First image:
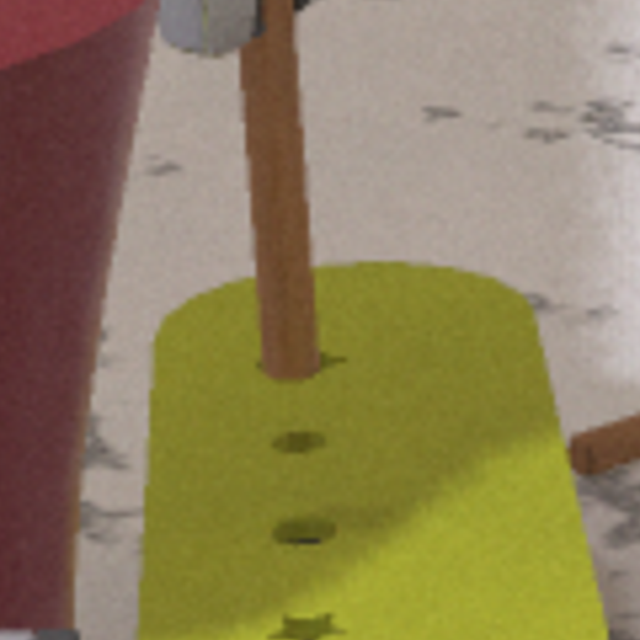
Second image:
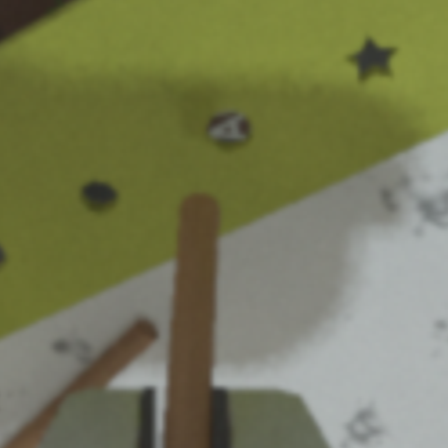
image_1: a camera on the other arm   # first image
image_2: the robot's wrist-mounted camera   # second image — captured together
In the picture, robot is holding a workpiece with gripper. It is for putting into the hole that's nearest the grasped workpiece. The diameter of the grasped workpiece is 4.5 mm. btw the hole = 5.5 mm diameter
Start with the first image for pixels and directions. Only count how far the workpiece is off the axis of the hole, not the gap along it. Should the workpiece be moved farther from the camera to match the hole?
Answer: No
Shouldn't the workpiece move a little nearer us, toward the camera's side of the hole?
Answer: Yes
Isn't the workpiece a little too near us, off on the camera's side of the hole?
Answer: No
